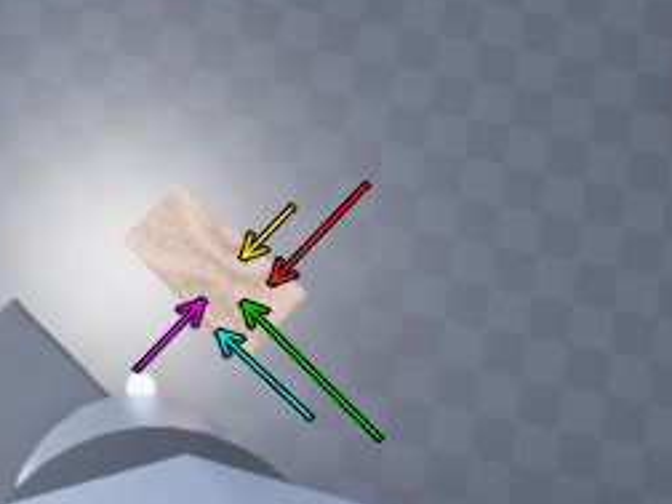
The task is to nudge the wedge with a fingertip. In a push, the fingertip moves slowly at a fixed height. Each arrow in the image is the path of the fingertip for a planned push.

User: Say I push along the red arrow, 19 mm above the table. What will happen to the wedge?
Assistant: It slides, and turns clockwise by about 15° (seen from above).
